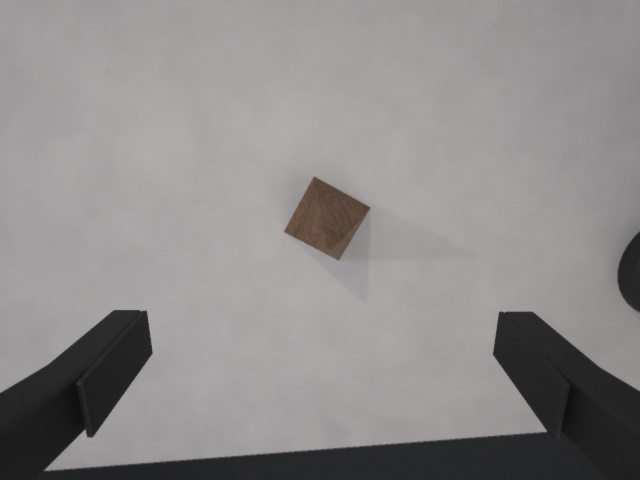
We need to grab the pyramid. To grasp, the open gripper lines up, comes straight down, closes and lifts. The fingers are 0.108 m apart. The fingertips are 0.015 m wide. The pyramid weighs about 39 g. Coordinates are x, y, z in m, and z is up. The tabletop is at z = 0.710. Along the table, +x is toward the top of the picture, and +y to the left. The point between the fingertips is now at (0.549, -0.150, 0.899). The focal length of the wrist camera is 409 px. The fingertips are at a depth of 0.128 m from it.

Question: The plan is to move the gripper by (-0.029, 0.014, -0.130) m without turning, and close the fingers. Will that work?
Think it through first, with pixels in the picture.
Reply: Open fingertips: (215, 268) and (384, 269)
Their height above the table: 0.059 m
Way in: clear.
Between the pads: nothing. They close 0.001 m to the side of it.
Answer: No
